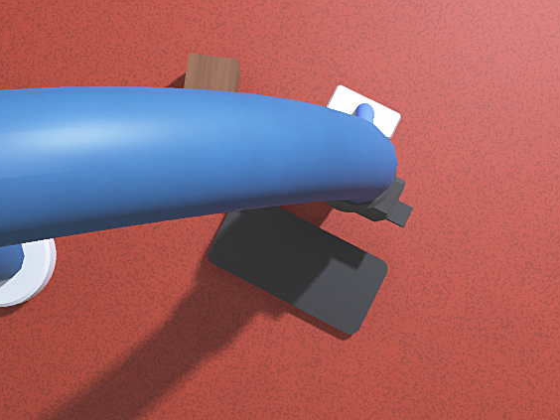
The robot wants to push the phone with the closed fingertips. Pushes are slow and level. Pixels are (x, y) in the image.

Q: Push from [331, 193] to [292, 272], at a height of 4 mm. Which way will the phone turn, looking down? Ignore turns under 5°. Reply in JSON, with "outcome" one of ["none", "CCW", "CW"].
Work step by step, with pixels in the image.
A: In the image, it goes mostly down.
The center of mass is at [297, 261].
The push's line passes through the center of mass.
Pushing down, through the center of mass, slides it with almost no turn.
Answer: {"outcome": "none"}
